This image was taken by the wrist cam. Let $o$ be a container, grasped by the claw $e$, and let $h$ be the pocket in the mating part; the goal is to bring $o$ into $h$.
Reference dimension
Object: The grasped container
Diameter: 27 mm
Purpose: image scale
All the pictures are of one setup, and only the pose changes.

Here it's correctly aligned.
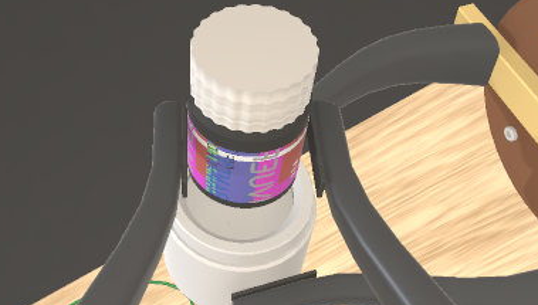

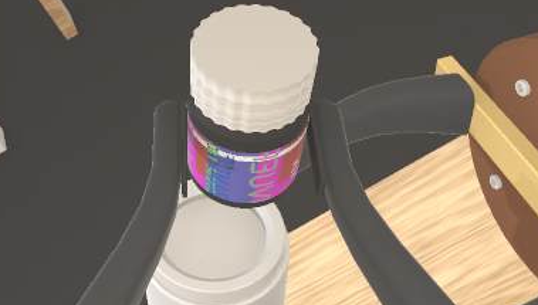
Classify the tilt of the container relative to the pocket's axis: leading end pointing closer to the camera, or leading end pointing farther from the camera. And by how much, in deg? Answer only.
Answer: farther, 6.2°
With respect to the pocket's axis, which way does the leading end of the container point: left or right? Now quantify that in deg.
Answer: left, 2.8°
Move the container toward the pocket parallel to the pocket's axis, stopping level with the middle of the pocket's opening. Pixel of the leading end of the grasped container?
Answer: (240, 221)
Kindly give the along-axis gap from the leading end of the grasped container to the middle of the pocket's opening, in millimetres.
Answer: 22 mm

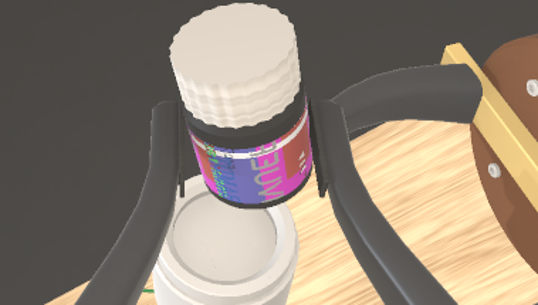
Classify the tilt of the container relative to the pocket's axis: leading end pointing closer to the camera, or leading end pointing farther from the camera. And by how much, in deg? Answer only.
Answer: closer, 2.8°
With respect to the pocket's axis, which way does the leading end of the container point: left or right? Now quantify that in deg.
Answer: right, 12.3°
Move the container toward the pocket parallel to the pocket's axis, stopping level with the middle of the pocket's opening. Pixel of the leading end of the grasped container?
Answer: (250, 218)
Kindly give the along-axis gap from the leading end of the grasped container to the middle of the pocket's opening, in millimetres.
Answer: 23 mm

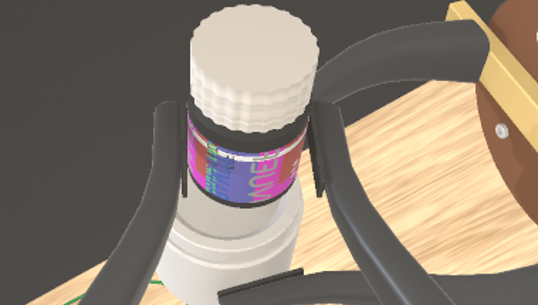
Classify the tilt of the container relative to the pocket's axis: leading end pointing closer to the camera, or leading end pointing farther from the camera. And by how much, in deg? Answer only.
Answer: 0.0°
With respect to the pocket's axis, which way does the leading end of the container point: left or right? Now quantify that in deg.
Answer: 0.0°
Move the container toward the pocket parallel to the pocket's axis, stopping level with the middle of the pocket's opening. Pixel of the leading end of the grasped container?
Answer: (239, 183)
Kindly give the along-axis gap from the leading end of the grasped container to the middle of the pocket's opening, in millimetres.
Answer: 7 mm

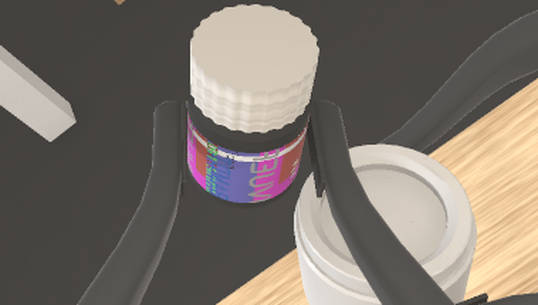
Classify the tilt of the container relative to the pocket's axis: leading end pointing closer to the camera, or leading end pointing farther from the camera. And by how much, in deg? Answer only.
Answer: farther, 1.4°
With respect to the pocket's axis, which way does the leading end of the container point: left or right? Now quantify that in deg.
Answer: left, 11.7°
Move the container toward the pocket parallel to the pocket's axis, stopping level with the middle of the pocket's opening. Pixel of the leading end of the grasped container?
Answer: (244, 177)
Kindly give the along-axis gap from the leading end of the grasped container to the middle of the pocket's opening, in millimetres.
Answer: 5 mm

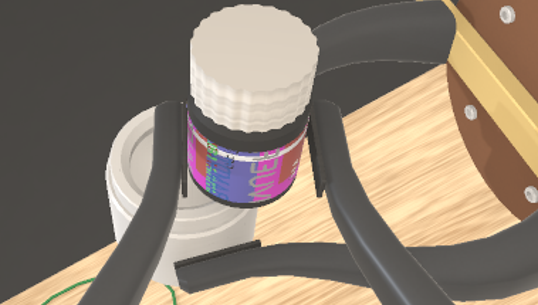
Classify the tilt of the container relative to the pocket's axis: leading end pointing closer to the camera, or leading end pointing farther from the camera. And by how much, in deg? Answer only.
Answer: farther, 0.1°
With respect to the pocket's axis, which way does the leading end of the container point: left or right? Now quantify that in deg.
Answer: 0.0°
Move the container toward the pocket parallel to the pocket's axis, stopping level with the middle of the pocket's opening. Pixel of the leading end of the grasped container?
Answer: (241, 173)
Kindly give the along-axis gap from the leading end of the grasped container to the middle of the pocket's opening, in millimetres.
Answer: 3 mm

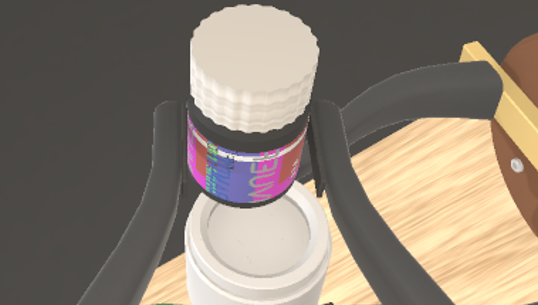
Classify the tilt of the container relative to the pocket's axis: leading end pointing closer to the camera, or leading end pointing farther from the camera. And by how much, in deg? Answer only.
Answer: farther, 1.3°
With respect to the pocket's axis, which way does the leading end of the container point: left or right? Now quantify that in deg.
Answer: left, 1.4°
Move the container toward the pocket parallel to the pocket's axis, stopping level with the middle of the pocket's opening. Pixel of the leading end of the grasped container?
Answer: (238, 221)
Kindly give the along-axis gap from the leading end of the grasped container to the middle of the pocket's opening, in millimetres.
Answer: 25 mm

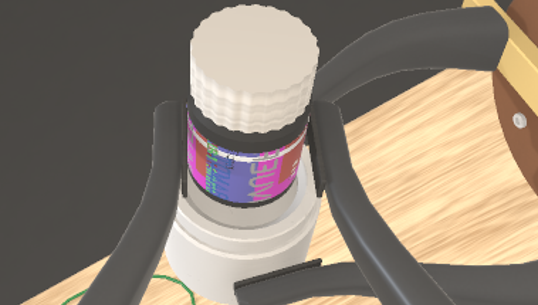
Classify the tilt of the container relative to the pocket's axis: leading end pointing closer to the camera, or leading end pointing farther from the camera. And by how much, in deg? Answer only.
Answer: 0.0°
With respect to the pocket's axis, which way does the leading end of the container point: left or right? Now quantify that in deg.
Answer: 0.0°
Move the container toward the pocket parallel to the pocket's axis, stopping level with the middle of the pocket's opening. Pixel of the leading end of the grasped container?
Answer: (241, 171)
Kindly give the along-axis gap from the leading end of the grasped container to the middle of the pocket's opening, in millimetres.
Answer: 2 mm
